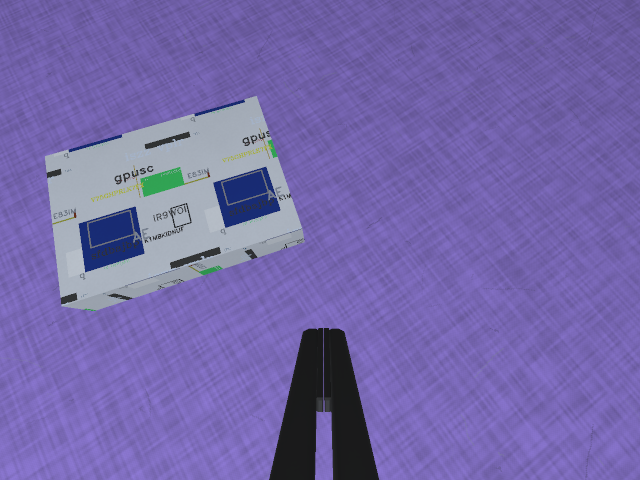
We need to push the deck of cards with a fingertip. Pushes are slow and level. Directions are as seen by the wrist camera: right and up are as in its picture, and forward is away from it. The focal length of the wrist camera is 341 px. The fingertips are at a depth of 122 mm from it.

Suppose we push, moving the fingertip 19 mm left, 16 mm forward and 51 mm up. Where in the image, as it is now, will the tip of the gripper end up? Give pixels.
(276, 195)

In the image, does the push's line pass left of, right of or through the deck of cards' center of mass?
Right of it

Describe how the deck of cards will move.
It slides, and turns counterclockwise by about 20° (seen from above).

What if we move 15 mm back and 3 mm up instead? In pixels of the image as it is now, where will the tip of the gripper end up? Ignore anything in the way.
(324, 335)
